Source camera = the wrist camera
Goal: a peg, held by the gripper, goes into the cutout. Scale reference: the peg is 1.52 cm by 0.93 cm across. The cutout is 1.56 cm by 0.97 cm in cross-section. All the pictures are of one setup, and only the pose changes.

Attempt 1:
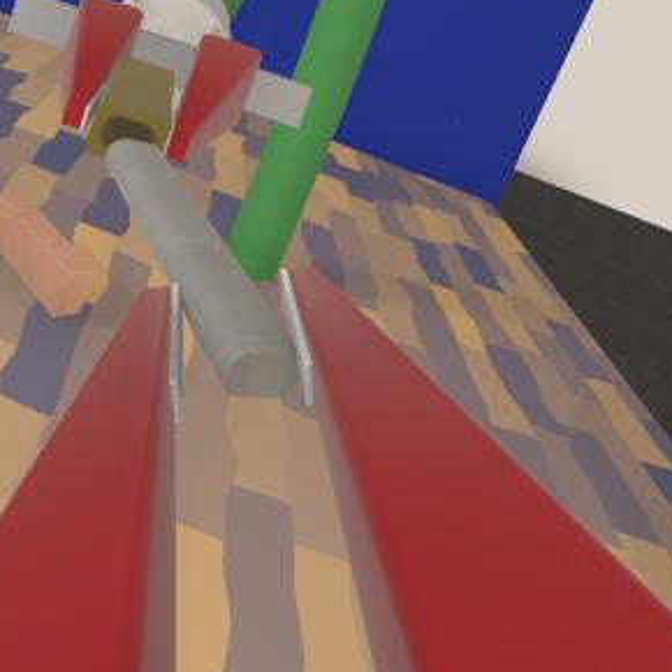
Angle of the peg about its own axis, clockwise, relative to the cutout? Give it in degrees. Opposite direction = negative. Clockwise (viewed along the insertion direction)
0.5

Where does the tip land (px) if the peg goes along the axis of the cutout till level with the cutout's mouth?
[137, 136]

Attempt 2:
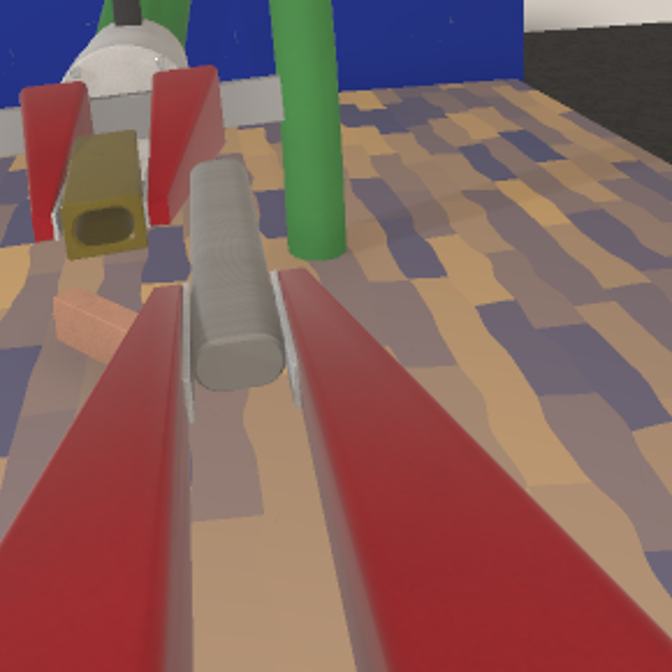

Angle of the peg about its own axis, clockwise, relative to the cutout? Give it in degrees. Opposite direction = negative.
0.0

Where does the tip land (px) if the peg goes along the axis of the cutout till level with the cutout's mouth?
[217, 175]

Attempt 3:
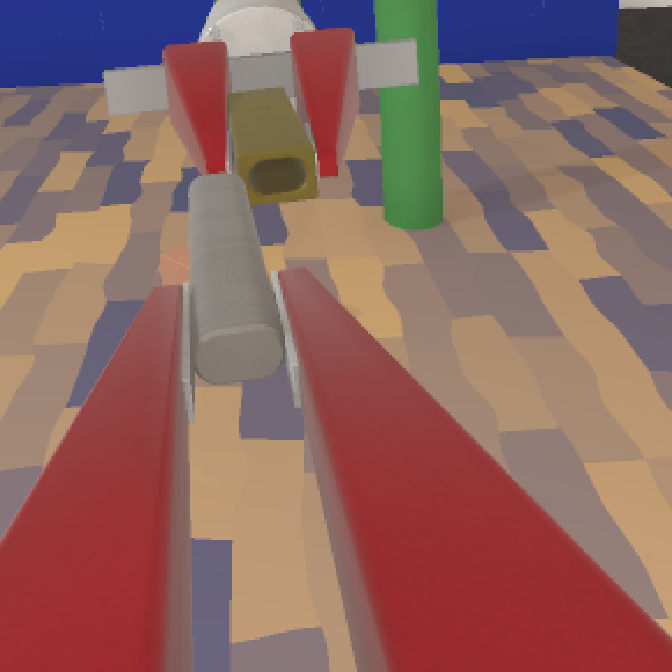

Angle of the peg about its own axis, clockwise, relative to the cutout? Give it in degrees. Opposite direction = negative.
0.0

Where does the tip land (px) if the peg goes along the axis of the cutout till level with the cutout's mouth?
[216, 186]

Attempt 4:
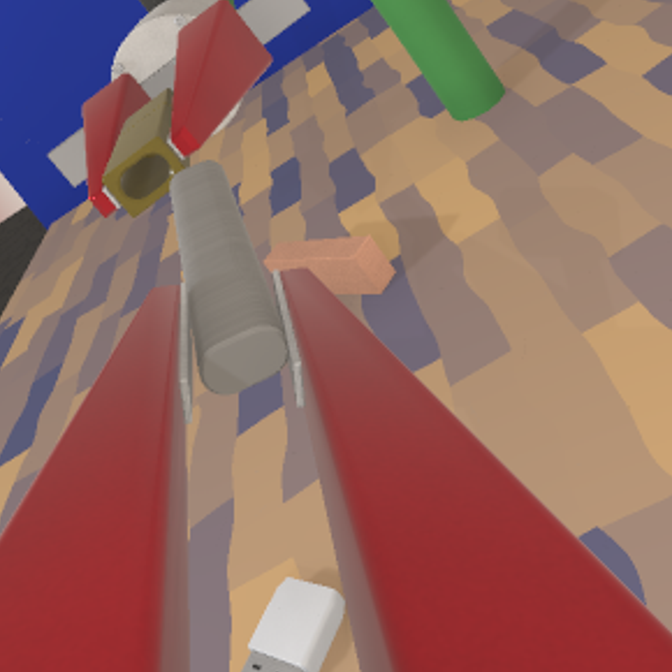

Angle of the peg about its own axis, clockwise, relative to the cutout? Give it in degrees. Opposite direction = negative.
15.5

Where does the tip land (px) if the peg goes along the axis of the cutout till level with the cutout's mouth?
[198, 160]

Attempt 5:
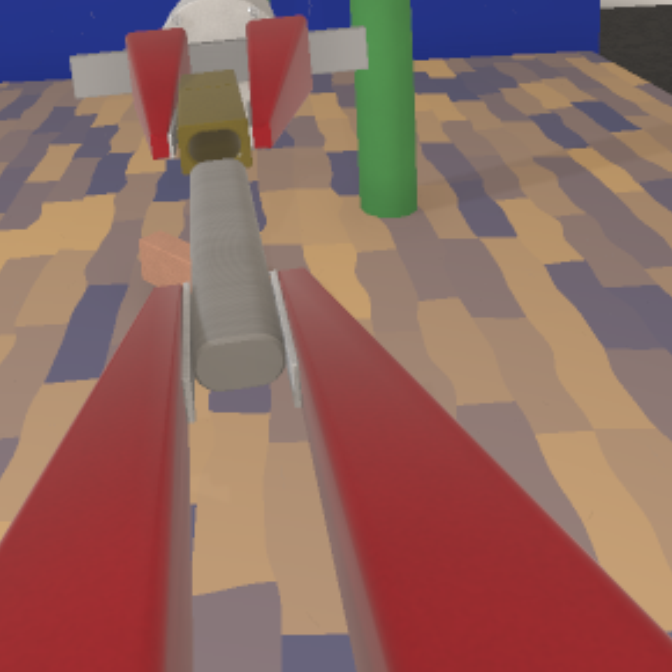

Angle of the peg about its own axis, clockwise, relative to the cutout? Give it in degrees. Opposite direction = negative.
0.0

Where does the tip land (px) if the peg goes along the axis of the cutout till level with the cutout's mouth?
[215, 147]

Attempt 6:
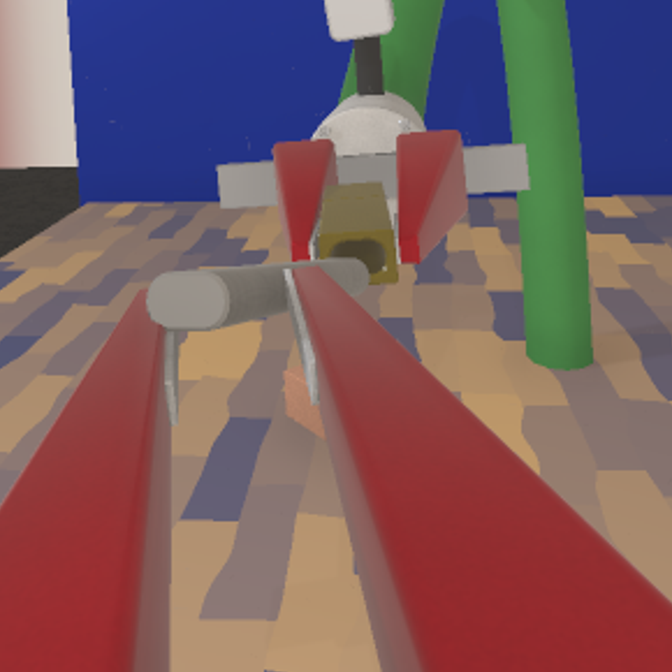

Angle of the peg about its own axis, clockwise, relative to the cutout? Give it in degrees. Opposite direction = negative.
0.0

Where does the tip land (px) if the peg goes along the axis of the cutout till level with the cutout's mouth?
[341, 259]

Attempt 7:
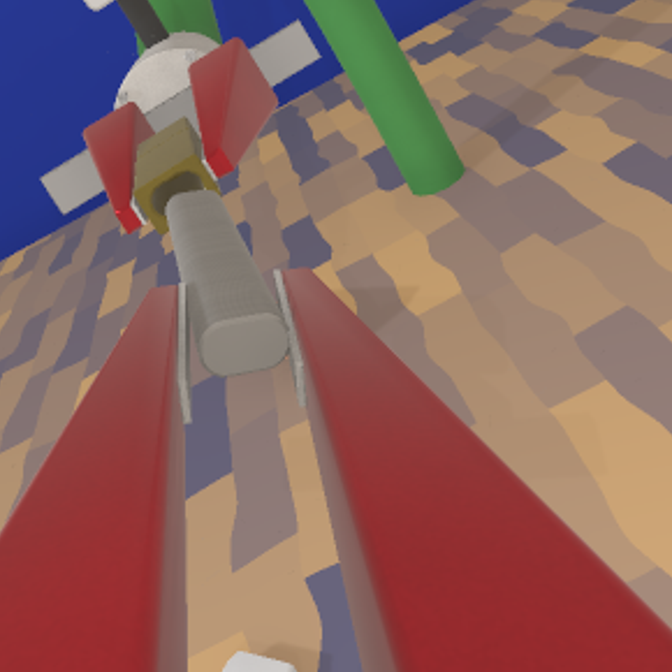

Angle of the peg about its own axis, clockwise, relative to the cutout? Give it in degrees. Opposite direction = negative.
25.0

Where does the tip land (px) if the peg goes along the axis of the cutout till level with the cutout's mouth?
[191, 192]

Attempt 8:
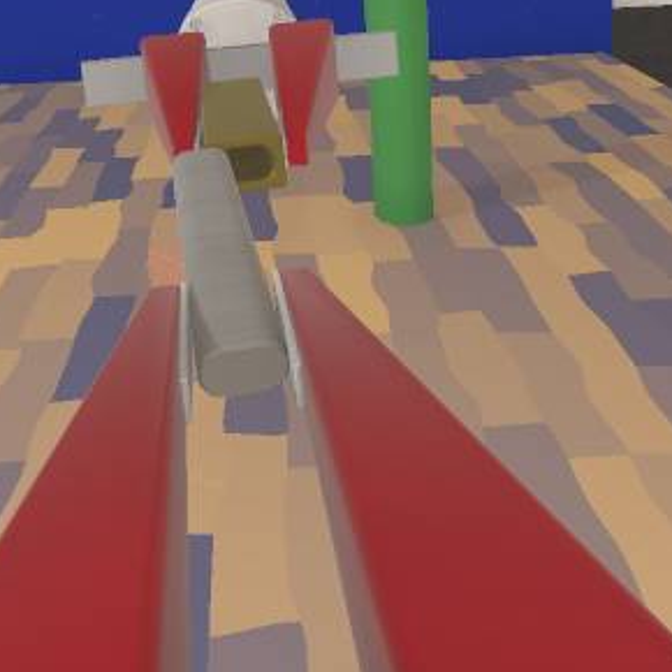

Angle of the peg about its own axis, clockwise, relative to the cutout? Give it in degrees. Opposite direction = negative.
0.0

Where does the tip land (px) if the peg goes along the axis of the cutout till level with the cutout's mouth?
[200, 161]
